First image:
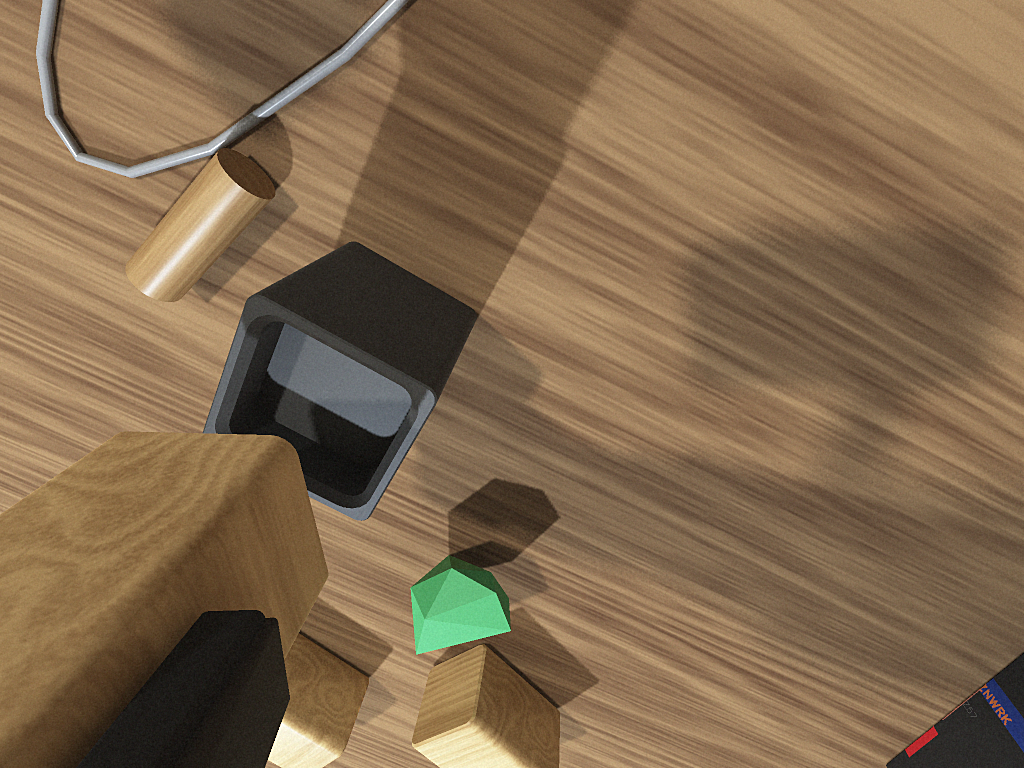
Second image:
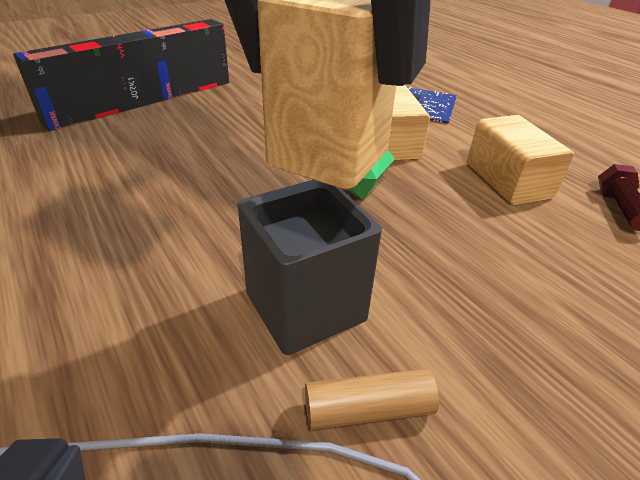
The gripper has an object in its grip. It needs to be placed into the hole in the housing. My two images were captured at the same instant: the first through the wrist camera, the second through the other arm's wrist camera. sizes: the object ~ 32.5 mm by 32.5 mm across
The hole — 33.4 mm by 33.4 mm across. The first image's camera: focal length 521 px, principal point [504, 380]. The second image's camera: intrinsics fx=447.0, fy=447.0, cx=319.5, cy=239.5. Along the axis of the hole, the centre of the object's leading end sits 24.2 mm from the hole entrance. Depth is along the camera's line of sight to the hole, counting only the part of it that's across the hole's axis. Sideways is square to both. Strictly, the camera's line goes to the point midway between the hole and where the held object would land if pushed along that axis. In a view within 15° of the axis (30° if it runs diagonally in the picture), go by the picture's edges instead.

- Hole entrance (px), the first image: [313, 420]
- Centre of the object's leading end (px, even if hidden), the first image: [228, 509]
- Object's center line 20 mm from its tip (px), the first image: [145, 604]
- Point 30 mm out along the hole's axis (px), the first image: [230, 515]
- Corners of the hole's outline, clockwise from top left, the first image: [262, 316], [415, 399], [355, 507], [219, 438]
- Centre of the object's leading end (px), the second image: [328, 156]
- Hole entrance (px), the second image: [307, 214]
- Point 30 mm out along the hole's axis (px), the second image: [309, 141]
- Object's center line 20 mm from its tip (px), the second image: [331, 99]
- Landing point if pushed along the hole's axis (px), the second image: [325, 213]
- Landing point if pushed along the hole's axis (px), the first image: [293, 435]
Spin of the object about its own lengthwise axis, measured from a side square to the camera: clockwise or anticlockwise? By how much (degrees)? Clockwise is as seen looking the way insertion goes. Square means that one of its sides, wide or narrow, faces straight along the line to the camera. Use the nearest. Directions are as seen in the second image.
Clockwise, 26°
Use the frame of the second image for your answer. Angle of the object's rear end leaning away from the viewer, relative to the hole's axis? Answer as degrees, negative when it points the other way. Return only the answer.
0
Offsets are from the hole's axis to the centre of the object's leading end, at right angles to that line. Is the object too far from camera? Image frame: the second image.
Yes
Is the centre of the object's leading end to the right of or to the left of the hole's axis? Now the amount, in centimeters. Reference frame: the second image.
Right, 0.6 cm
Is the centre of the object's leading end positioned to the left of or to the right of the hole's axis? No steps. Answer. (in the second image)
Right
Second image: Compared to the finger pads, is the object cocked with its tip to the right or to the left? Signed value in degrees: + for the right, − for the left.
-7
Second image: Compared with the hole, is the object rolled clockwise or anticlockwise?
Anticlockwise
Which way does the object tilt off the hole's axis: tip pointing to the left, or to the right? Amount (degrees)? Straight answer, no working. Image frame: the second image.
0°
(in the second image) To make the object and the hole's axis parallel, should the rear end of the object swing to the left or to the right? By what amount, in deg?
0°
